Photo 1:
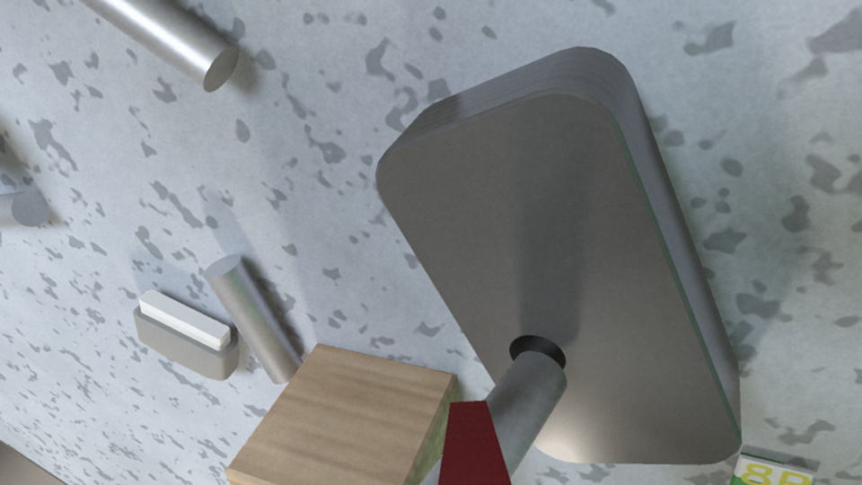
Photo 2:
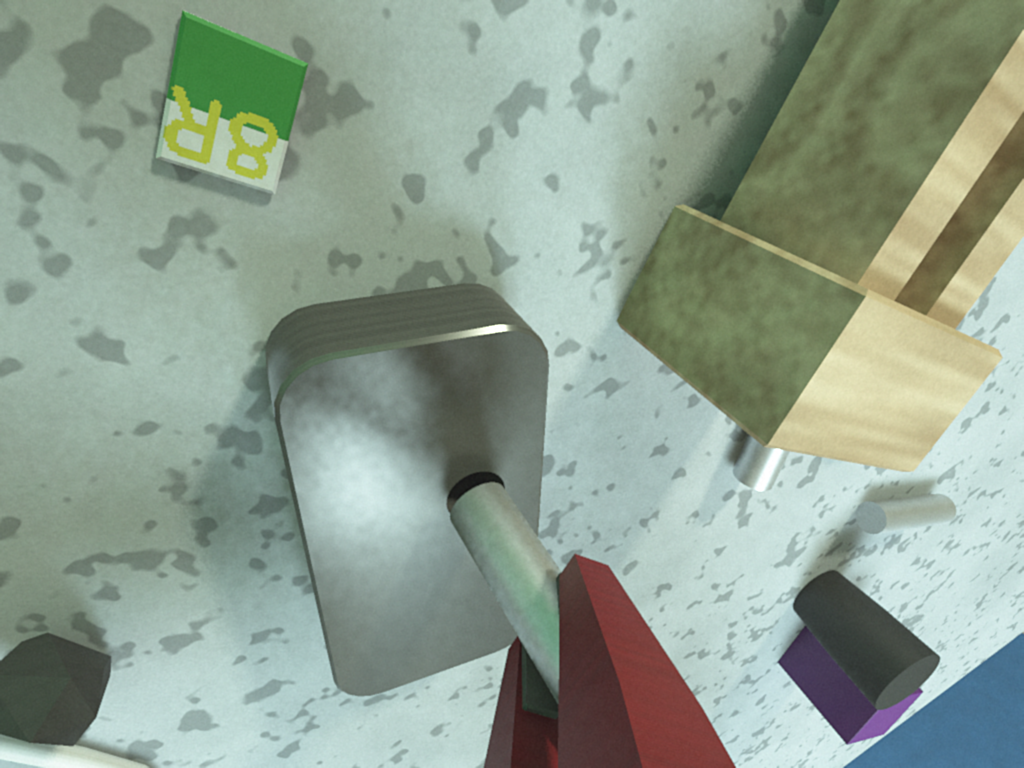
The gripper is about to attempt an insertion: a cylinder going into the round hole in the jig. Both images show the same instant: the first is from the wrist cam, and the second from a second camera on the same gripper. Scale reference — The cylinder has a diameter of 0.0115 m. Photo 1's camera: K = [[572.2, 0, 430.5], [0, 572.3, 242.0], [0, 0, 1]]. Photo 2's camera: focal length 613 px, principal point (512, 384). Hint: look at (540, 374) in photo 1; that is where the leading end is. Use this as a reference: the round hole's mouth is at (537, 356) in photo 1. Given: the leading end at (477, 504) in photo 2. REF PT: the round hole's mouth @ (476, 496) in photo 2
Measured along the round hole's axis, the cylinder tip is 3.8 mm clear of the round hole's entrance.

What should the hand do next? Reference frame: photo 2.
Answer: Tilt the cylinder's tail end 4° to the left and 13° toward the viewer, pivoting on its leading end. Move the cylinder 1.7 mm away from the viewer. Then push it straight in.
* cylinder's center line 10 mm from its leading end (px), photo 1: (518, 406)
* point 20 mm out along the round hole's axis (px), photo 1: (511, 435)
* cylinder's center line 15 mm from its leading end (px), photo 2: (519, 569)
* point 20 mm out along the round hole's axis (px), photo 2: (516, 573)
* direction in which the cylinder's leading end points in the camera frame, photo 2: [-0.50, -0.61, 0.61]
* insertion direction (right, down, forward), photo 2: [-0.38, -0.50, 0.78]
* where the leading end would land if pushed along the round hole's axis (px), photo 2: (470, 491)
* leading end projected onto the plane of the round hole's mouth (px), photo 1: (544, 360)
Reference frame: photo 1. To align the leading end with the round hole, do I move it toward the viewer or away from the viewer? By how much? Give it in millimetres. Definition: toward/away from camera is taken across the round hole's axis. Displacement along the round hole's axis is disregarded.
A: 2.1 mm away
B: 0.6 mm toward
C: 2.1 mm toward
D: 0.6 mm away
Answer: B
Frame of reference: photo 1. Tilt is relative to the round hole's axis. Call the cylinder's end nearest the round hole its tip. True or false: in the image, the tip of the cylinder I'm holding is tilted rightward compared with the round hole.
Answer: True
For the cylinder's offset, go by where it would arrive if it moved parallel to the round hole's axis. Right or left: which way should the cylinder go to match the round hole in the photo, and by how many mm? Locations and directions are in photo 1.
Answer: Left, 1.7 mm
